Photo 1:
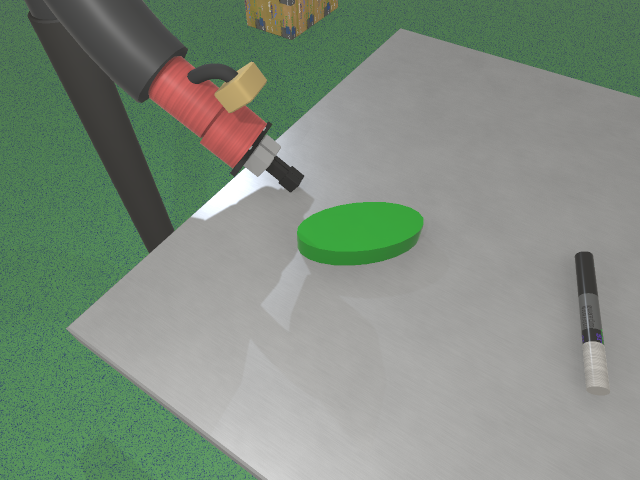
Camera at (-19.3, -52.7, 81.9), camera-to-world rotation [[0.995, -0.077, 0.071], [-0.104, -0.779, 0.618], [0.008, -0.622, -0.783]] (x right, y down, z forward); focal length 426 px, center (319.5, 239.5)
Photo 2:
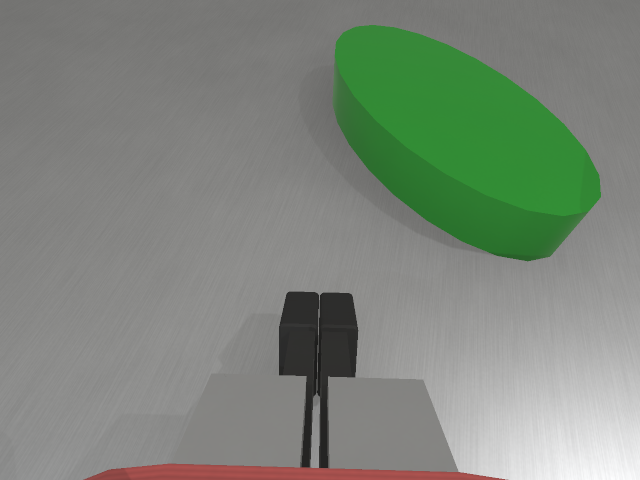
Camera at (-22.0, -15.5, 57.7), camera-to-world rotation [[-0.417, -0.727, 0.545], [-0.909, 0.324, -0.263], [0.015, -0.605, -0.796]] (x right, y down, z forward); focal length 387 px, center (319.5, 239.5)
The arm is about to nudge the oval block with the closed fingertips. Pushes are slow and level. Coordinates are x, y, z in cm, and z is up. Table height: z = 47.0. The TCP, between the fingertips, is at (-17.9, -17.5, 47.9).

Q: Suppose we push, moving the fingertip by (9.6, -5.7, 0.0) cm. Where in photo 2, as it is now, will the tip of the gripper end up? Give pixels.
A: (346, 94)

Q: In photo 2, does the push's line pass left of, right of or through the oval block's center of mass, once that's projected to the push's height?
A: Left of it

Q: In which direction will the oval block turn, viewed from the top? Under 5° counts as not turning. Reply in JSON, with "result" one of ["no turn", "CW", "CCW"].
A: {"result": "CW"}

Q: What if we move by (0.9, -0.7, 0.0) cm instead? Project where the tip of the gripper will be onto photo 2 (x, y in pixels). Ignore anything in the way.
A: (325, 287)

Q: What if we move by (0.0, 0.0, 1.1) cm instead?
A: (319, 305)

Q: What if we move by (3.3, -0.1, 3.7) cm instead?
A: (268, 143)

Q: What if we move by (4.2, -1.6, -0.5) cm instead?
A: (311, 212)
